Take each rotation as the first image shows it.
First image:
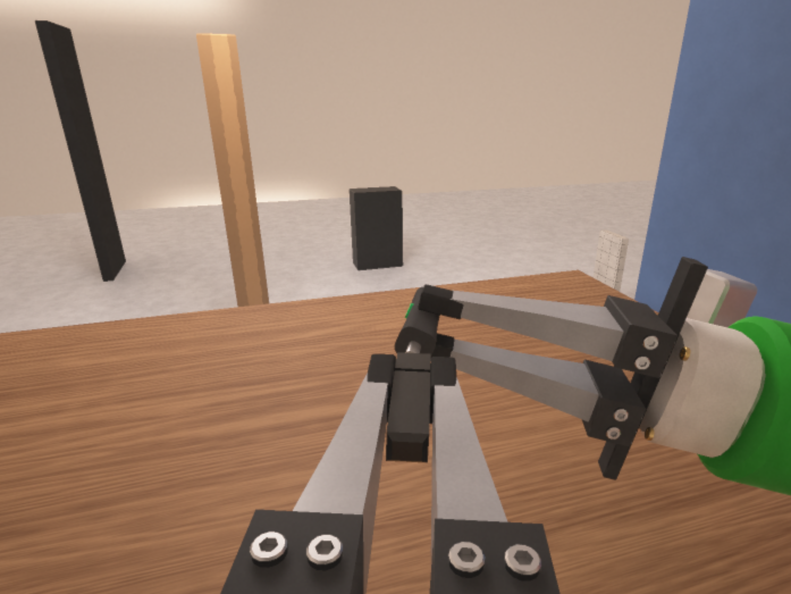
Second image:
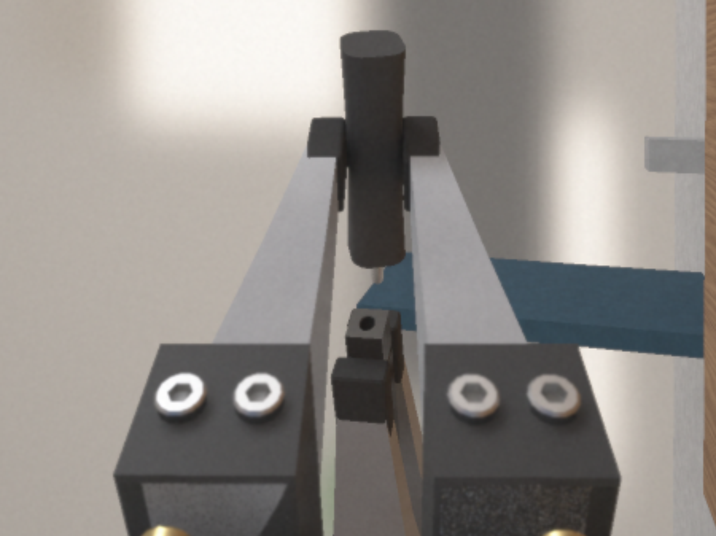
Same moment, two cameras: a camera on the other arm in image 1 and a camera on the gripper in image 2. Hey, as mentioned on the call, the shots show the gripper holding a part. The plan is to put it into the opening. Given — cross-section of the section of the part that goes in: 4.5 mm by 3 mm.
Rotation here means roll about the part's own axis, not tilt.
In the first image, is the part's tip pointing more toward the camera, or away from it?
toward
